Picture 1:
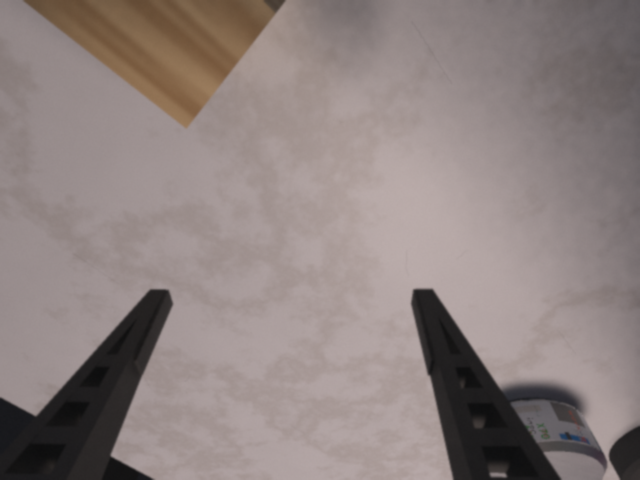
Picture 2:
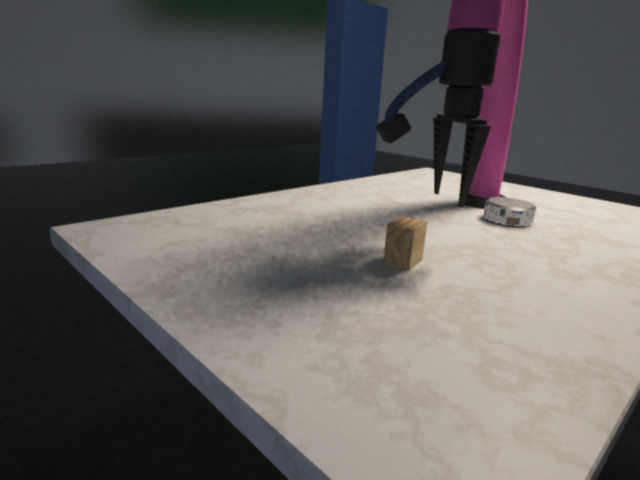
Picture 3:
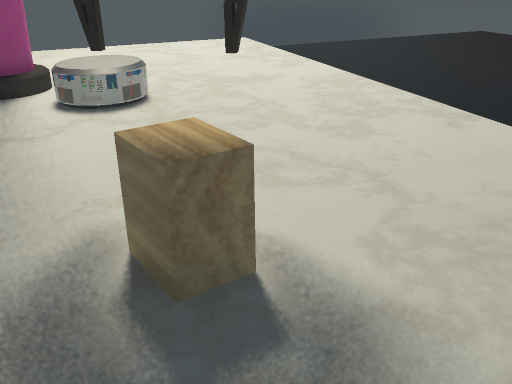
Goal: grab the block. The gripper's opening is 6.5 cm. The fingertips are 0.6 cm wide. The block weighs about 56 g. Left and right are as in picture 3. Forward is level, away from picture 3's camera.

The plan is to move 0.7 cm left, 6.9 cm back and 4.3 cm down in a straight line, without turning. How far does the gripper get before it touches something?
About 5.5 cm
